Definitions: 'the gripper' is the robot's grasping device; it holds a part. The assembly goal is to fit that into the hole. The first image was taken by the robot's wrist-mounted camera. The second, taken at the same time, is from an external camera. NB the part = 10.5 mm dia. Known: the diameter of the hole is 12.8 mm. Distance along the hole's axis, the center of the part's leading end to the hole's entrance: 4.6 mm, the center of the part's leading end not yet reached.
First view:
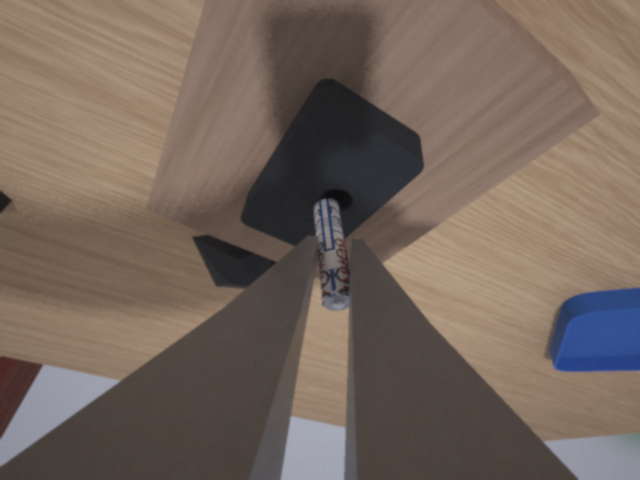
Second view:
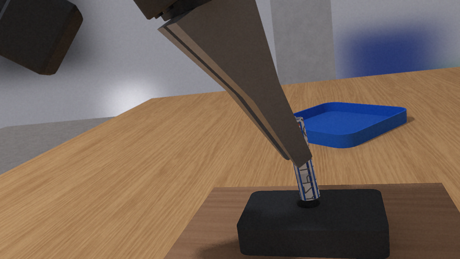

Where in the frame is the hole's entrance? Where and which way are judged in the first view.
(337, 200)
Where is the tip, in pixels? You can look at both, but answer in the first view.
(326, 208)
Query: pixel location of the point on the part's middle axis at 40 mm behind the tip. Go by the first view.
(337, 292)
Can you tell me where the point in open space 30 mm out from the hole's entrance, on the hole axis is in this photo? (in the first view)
(331, 261)
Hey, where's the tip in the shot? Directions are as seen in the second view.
(310, 197)
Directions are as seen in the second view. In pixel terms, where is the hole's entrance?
(308, 202)
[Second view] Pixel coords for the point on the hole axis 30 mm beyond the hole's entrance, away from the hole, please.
(303, 151)
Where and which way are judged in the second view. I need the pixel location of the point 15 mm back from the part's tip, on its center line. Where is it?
(304, 171)
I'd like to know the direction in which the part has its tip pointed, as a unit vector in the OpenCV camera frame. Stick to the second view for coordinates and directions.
[0.24, 0.97, 0.10]
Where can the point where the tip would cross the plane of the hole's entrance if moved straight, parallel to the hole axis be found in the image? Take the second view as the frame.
(311, 205)
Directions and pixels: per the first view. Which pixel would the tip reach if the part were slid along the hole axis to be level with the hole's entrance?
(327, 199)
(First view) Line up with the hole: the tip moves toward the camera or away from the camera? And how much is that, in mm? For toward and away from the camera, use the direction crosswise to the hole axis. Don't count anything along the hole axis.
Away, 0.1 mm
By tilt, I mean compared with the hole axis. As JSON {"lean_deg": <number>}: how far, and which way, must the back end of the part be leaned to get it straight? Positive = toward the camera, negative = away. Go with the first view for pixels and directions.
{"lean_deg": -3.9}
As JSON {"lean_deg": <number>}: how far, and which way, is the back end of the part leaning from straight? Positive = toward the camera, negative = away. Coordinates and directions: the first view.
{"lean_deg": 3.9}
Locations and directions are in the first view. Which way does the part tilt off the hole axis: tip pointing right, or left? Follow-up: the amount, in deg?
Left, 9.4°
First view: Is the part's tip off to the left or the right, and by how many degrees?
The left, 9.4°
